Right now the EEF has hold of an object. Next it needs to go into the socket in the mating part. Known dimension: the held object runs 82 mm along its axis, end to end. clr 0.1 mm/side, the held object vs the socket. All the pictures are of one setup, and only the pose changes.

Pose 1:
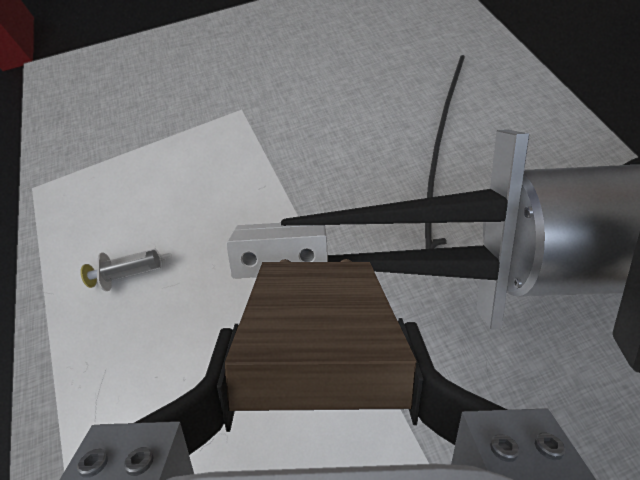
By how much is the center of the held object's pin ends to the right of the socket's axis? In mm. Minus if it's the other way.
17.0
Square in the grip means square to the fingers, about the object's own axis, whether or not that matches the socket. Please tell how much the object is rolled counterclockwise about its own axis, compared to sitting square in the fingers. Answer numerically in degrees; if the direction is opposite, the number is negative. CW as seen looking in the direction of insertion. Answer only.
-2
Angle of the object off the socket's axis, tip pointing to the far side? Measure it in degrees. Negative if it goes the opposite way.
5
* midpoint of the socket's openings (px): [278, 257]

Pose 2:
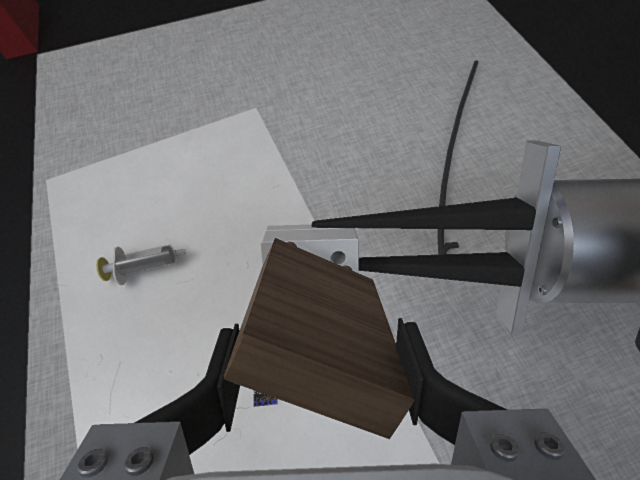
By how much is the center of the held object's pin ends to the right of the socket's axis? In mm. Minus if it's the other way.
3.4
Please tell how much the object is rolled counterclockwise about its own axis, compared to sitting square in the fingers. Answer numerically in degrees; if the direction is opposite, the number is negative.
-26
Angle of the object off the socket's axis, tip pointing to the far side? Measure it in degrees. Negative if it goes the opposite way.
3
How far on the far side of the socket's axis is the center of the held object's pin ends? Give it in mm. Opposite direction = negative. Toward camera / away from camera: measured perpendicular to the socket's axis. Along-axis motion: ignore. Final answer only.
-4.9
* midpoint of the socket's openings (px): [310, 259]

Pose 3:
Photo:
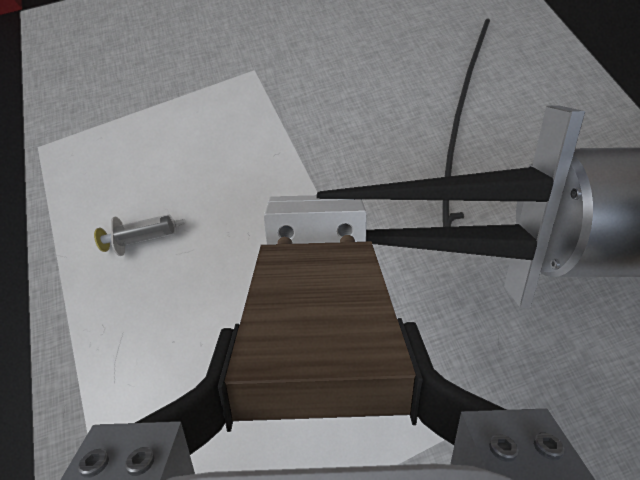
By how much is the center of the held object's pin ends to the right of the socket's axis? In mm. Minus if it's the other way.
0.0
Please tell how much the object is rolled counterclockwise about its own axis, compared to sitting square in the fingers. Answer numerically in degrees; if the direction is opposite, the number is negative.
0
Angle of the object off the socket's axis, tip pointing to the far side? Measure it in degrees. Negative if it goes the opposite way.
0
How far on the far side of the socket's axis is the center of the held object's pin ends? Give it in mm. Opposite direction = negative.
0.0
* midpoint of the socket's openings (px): [315, 231]

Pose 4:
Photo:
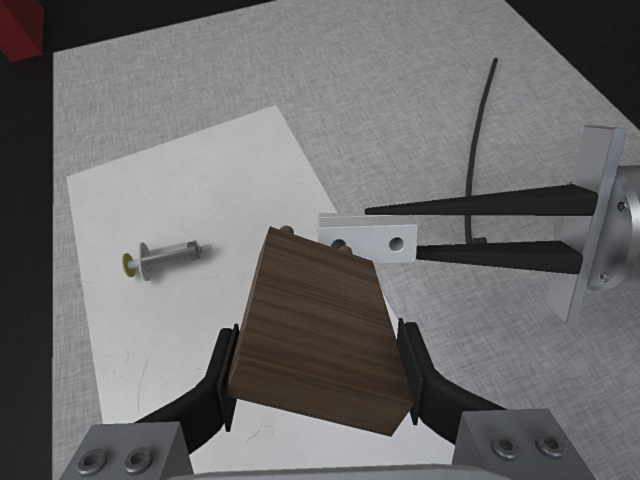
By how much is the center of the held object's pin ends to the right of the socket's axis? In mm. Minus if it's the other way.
-22.0
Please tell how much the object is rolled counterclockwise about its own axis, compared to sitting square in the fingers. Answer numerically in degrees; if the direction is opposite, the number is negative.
-23
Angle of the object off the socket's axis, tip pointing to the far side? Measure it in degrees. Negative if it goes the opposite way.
-5
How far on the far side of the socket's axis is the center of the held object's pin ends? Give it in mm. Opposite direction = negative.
-11.4
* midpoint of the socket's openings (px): [367, 245]

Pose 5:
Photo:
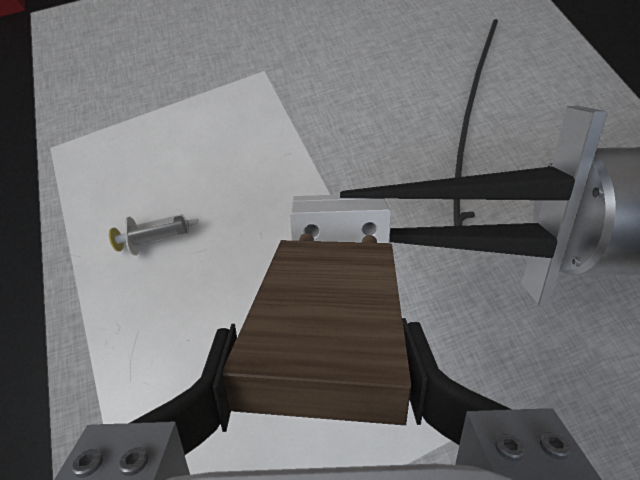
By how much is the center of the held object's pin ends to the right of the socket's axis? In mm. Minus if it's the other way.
-1.9
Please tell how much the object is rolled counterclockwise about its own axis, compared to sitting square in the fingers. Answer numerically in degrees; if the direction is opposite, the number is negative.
0
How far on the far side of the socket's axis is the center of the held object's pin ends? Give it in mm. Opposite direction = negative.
-2.0
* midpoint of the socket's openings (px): [340, 230]

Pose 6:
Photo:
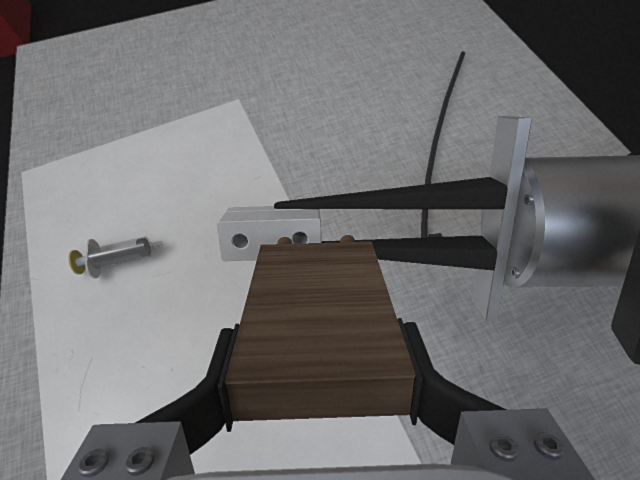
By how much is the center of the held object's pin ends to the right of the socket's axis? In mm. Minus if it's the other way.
19.9
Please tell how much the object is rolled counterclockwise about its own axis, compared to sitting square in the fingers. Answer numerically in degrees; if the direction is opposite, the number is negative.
0
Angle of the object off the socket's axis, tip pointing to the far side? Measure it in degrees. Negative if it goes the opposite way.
-5
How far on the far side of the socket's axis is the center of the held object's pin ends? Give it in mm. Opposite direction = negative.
-4.4
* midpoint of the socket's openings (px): [270, 240]

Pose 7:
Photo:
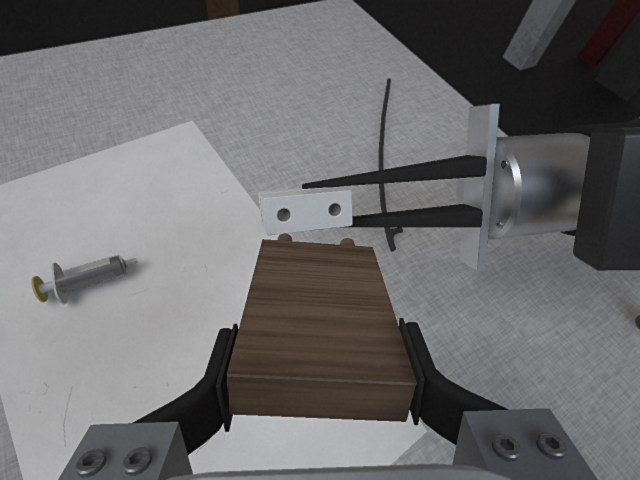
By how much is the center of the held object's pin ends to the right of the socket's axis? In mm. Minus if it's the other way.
-5.1
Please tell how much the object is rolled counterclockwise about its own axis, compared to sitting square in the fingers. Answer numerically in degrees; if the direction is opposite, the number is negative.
-6
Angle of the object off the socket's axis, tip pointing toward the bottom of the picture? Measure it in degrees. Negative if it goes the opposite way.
-10
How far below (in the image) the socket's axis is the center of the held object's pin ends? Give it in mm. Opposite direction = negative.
6.1
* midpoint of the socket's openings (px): [310, 212]

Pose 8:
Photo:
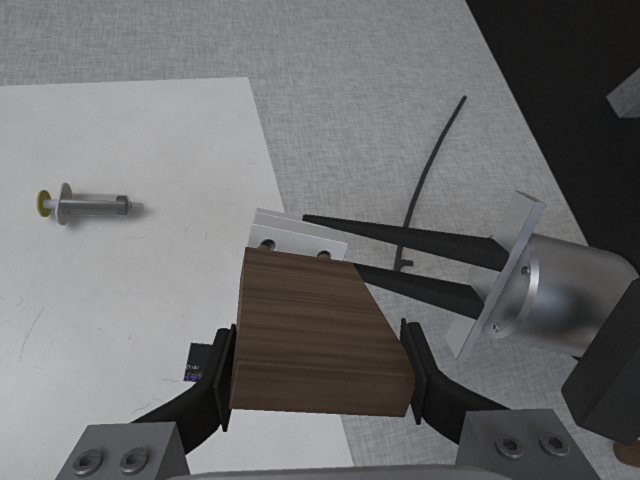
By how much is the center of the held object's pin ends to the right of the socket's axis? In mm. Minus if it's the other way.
-1.4
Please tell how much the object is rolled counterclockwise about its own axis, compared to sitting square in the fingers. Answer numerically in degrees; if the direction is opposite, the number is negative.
-14
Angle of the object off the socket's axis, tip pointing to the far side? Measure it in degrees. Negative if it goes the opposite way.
4
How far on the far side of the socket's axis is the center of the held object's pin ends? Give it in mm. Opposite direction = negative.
-4.0
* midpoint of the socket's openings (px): [296, 252]
